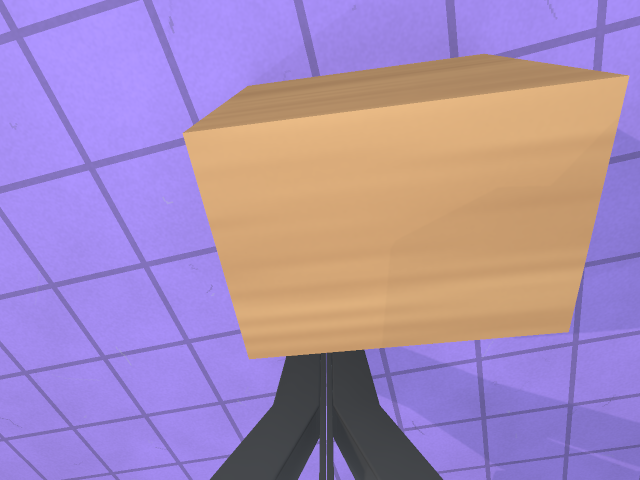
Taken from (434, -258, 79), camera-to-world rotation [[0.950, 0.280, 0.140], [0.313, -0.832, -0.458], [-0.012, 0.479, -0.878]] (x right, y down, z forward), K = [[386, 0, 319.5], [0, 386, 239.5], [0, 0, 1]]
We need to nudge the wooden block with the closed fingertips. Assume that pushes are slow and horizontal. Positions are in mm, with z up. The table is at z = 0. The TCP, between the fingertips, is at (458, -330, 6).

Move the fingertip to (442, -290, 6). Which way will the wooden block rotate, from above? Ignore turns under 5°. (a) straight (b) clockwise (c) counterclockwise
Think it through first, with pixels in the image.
The push goes from (326, 362) to (313, 211).
In the image, it goes mostly up.
The center of mass is at (380, 187). Projected to the push's height, it's at (372, 163).
The push's line passes left of the center of mass.
Pushing up, left of the center of mass, turns it clockwise.
Answer: b
